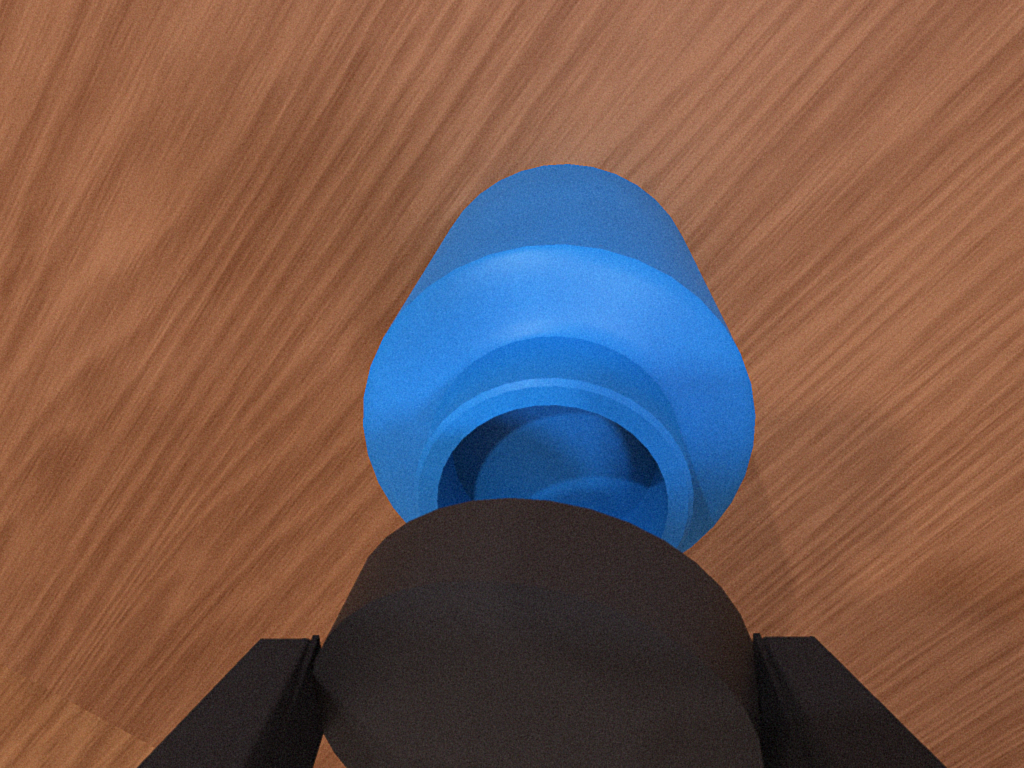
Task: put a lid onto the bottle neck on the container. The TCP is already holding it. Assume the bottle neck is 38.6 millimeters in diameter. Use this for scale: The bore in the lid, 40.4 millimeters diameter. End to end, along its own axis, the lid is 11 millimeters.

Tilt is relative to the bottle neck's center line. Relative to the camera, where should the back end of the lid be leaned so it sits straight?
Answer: Toward the camera

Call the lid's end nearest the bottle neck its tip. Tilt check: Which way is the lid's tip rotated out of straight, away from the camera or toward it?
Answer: The tip is rotated 7° toward the camera.

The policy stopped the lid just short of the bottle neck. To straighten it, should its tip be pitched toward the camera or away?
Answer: Its tip should be pitched away from the camera.

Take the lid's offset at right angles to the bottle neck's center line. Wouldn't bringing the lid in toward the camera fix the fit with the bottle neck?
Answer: Yes

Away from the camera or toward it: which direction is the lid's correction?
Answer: Toward the camera.

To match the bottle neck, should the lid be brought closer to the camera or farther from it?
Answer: Closer

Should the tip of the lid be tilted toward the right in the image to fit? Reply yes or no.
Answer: no

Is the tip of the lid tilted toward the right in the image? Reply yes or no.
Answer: yes
